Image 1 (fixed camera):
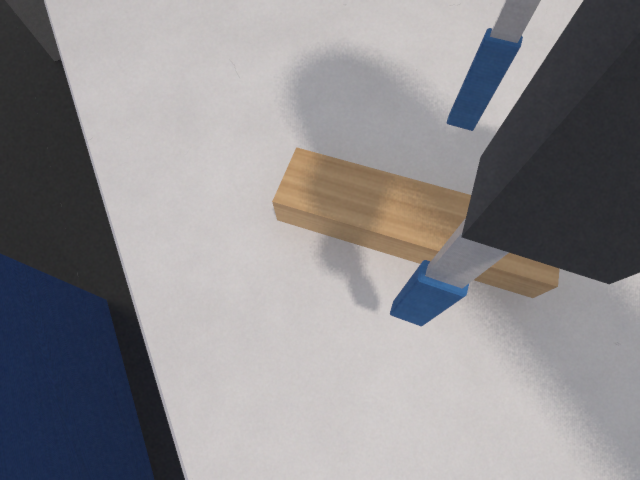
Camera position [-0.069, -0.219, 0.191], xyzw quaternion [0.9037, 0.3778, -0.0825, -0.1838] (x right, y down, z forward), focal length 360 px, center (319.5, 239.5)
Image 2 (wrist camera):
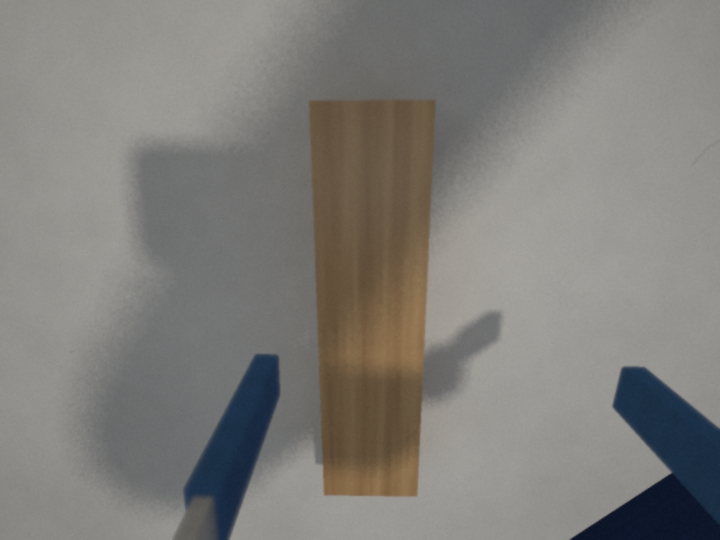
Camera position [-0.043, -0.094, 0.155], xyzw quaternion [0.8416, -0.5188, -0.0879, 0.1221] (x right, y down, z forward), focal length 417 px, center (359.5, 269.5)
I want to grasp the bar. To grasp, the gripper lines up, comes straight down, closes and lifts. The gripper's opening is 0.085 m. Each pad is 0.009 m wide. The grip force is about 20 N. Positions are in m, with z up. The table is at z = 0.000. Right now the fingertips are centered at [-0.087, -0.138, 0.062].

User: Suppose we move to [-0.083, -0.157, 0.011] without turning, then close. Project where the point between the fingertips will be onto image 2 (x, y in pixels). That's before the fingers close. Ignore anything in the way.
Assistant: [472, 318]

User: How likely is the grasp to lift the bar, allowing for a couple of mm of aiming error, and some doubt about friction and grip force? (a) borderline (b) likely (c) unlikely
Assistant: c

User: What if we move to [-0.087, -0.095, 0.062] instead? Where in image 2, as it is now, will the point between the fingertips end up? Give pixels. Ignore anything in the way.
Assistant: [291, 309]

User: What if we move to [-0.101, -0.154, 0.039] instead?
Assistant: [453, 397]

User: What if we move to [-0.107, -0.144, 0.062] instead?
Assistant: [428, 450]

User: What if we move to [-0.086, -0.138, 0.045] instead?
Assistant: [437, 346]

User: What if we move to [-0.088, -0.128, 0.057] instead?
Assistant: [407, 362]

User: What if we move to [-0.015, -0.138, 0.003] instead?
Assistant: [521, 123]

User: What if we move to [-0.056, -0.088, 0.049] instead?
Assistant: [325, 176]
